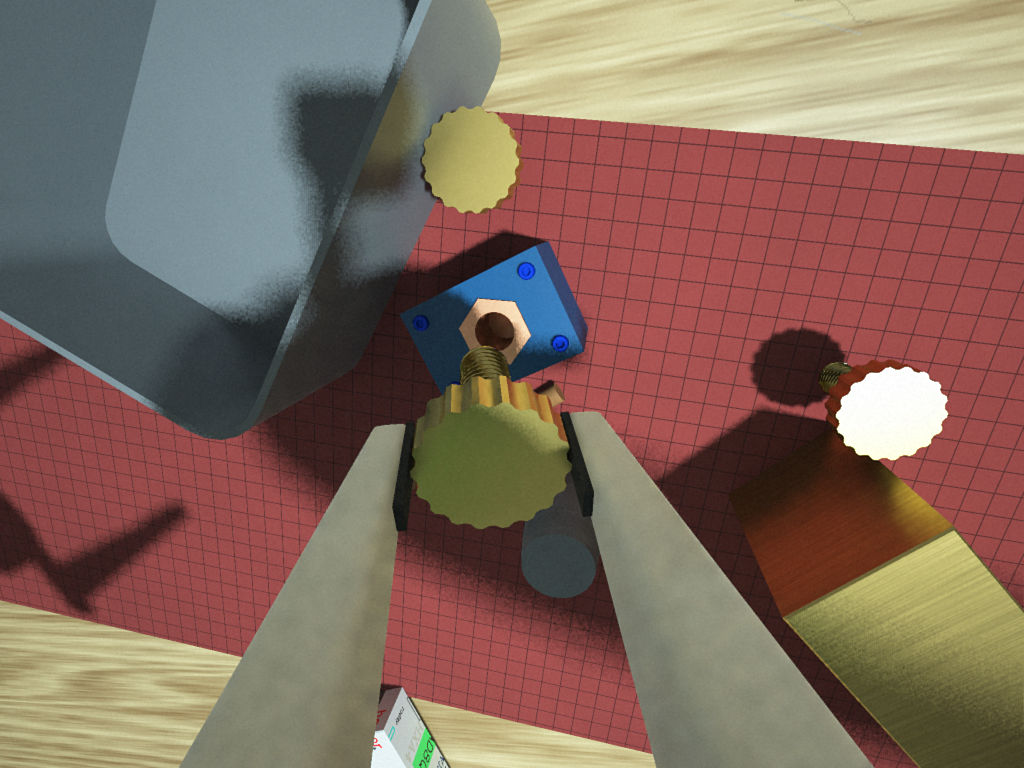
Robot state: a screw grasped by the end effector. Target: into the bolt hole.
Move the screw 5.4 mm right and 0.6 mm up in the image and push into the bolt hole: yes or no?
No. That move goes the wrong way. Tilt the screw's tail end 14 degrees left and 13 degrees up in the image, pivoting on its tip. Move the screw 5.4 mm left and 0.6 mm up in the image. Then guide it straight in.

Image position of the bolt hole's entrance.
[494, 331]

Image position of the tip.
[484, 366]

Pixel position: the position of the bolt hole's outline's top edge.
[494, 311]

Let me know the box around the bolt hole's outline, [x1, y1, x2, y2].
[475, 311, 514, 351]

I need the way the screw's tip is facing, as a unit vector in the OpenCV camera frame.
[-0.08, -0.50, 0.86]

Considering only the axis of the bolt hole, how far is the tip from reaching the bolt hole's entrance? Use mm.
38.6 mm

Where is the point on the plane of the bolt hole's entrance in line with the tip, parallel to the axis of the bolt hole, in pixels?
[511, 334]
